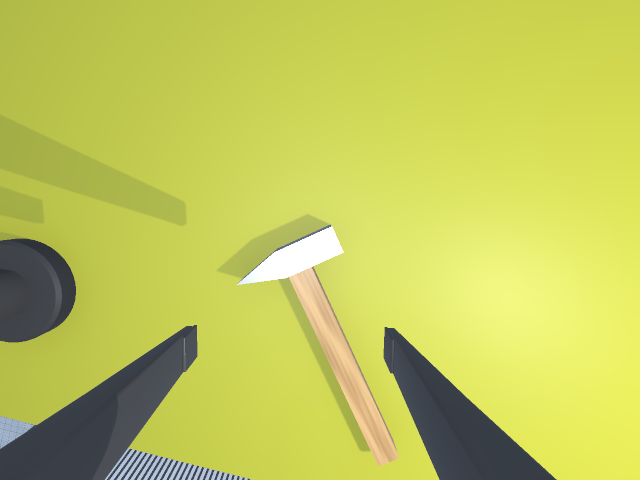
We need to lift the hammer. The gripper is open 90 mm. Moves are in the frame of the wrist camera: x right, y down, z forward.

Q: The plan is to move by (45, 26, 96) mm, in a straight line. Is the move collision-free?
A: Yes.

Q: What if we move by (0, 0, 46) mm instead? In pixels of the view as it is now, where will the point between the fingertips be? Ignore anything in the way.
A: (297, 318)

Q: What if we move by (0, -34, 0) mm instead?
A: (291, 271)

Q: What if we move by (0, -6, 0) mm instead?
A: (291, 328)

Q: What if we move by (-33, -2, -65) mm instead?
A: (154, 403)

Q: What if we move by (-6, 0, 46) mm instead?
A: (287, 318)

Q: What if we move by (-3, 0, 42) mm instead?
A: (291, 320)

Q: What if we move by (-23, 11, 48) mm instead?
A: (262, 335)
